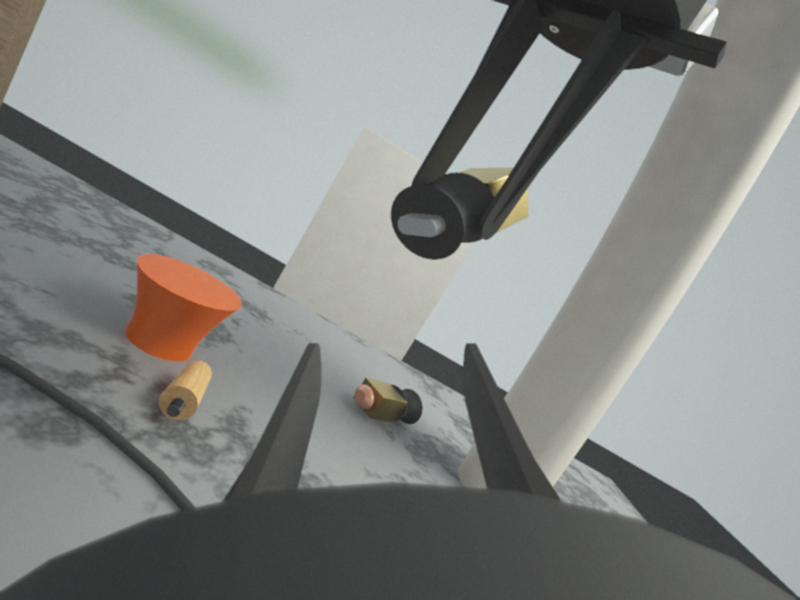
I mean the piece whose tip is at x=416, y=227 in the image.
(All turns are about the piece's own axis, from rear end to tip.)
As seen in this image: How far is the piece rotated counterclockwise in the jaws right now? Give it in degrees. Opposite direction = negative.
23
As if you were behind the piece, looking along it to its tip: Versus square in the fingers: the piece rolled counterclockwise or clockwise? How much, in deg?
23° clockwise
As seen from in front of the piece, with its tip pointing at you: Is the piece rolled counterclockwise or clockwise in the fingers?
Counterclockwise
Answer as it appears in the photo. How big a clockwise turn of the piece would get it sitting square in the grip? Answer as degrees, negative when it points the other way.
23
